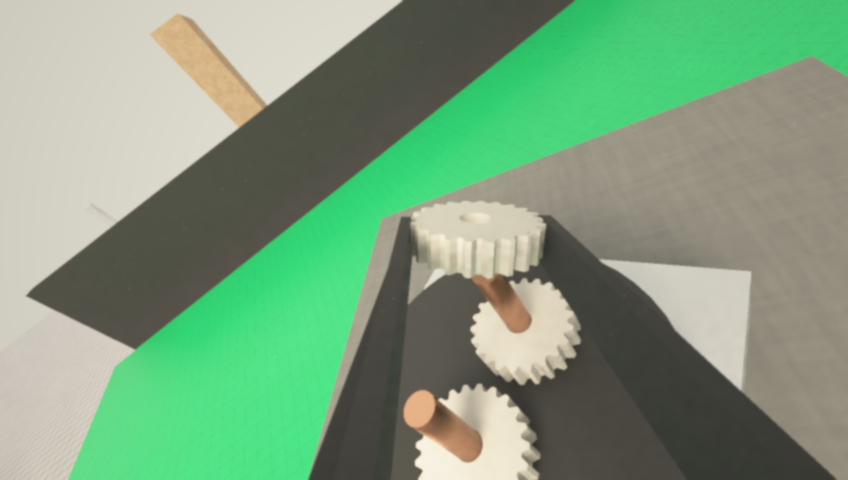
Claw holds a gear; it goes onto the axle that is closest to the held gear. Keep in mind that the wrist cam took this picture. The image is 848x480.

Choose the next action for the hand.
Tilt the gear's top 33 deg left and 14 deg towards the camera, pivoting on its bottom. Move the gear 1.6 mm left and 0.9 mm away from the camera. Then guide it straight on.
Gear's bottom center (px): (474, 248)
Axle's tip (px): (485, 272)
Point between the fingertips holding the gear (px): (472, 231)
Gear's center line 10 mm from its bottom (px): (475, 222)
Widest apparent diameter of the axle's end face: 30 px
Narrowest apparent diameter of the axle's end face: 21 px
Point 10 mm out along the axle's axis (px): (474, 256)
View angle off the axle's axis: 45 deg
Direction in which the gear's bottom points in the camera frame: [0.01, 0.93, 0.36]
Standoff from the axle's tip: 13.8 mm
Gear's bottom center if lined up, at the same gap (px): (470, 250)
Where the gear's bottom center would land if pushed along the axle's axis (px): (489, 271)
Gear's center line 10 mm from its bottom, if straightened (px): (462, 230)
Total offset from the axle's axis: 1.9 mm
